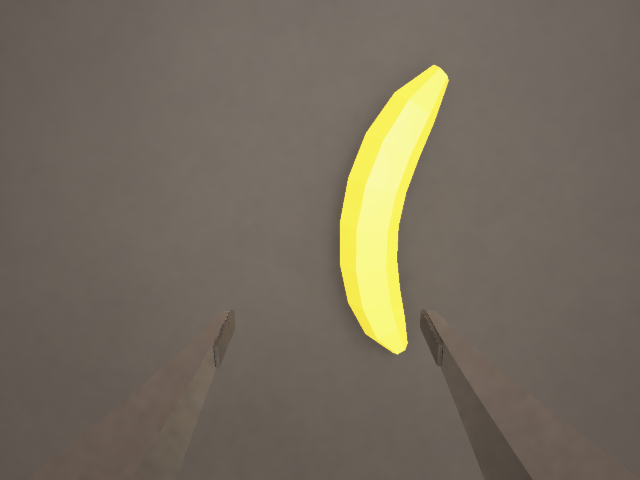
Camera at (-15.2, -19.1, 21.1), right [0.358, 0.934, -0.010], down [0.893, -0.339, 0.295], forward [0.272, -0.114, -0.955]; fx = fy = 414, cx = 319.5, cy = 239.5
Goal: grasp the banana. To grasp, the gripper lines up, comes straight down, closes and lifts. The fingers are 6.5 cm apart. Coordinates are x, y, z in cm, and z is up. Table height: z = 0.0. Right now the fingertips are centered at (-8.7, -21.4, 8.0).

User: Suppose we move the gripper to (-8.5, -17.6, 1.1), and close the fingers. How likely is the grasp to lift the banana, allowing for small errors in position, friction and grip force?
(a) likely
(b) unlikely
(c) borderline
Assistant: c
